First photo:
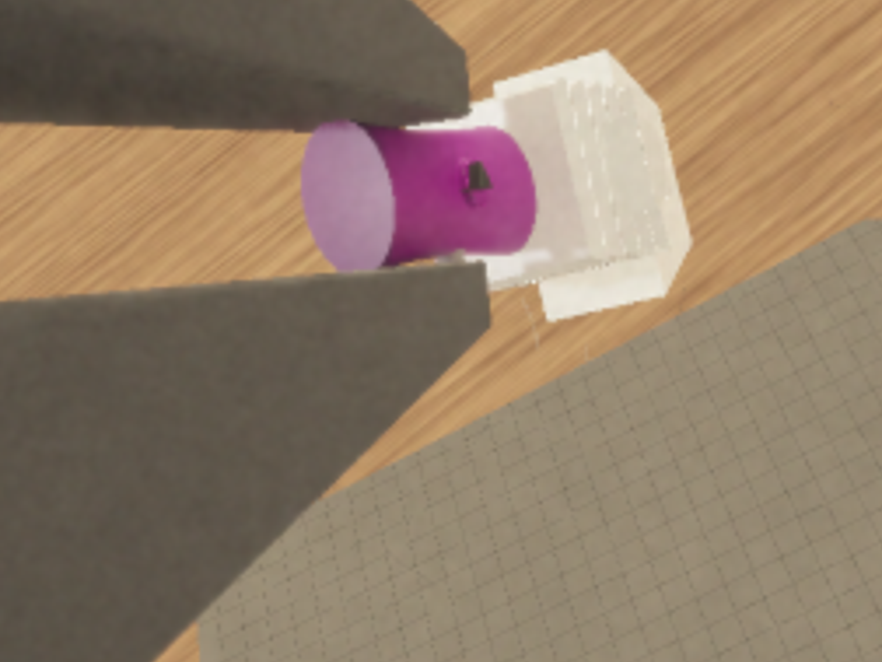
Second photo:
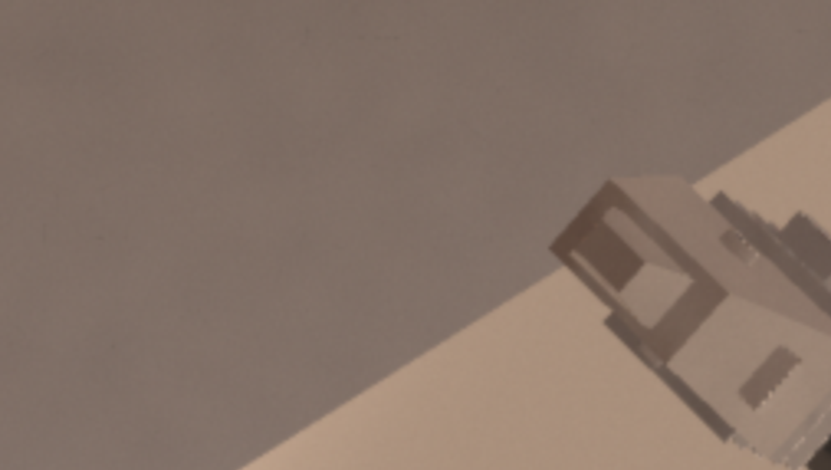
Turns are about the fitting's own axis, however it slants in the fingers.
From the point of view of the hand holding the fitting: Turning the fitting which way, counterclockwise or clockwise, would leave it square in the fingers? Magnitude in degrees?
8° clockwise
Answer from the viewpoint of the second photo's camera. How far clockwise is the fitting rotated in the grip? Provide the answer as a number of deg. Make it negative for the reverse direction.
8
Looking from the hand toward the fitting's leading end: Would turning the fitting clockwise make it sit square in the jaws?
yes
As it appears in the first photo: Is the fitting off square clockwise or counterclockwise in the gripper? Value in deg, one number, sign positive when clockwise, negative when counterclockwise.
-8
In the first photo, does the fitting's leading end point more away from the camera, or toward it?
away
